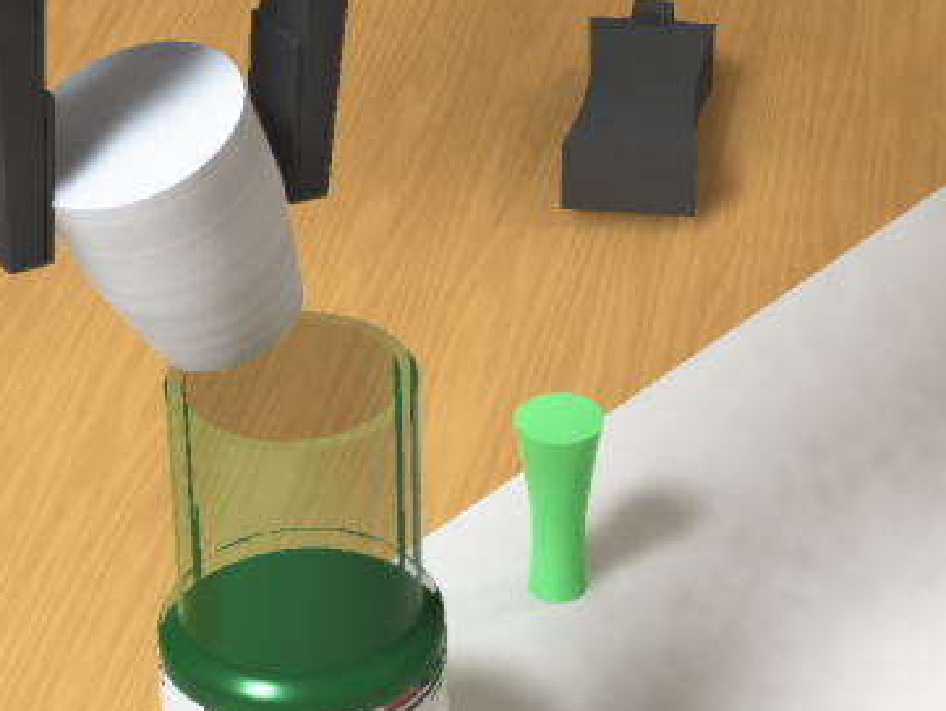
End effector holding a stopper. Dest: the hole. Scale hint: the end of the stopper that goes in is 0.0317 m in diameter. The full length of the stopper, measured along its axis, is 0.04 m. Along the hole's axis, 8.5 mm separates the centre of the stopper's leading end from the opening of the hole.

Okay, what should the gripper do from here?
Tilt the stopper's top 17° right and 12° away from the camera, pivoting on its bottom. Move the stopper 9 mm right and 7 mm toward the camera. Then slide it straight in.
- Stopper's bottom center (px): (227, 311)
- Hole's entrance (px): (292, 379)
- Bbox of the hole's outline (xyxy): [181, 320, 400, 440]
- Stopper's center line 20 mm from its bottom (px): (179, 219)
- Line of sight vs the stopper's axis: 49°
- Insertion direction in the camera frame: [-0.05, 0.86, 0.50]
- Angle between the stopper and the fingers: 25°
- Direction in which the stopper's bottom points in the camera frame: [0.21, 0.70, 0.69]
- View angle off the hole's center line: 56°
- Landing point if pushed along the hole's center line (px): (229, 358)
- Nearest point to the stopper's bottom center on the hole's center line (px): (290, 331)
